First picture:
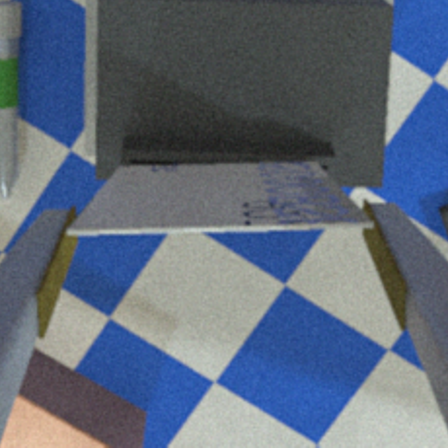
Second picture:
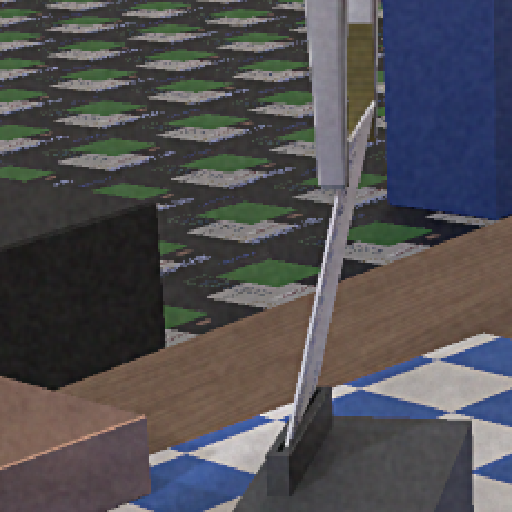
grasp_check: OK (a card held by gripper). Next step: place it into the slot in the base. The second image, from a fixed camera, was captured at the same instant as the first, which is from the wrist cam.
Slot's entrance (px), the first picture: [228, 165]
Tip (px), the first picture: [217, 165]
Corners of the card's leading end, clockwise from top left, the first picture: [124, 166], [310, 161], [310, 165], [124, 169]
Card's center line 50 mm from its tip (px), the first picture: [218, 195]
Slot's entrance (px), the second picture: [299, 418]
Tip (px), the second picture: [301, 414]
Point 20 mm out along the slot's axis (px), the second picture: [296, 350]
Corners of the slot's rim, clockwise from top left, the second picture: [316, 389], [320, 389], [282, 450], [277, 450]
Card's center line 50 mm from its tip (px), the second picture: [335, 247]
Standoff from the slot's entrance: 0.3 mm
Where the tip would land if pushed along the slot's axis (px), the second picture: [301, 415]
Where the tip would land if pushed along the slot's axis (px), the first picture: [217, 165]
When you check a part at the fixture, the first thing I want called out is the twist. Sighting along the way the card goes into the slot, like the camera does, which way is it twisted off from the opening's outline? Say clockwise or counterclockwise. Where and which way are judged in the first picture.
counterclockwise
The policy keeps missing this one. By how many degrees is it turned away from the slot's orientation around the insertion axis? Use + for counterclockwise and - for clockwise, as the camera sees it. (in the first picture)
3°
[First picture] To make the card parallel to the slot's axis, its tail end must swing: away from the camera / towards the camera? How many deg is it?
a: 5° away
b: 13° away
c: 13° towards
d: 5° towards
b
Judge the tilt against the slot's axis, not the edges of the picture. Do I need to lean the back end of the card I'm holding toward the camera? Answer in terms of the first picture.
No.
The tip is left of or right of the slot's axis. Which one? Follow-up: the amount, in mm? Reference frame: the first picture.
Left, 2.9 mm
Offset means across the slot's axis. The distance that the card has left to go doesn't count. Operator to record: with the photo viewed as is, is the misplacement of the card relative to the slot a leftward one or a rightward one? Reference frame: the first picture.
Leftward
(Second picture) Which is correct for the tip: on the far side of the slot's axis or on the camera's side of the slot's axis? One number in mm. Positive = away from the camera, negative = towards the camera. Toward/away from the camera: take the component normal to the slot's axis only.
+2.8
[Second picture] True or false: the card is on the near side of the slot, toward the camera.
False
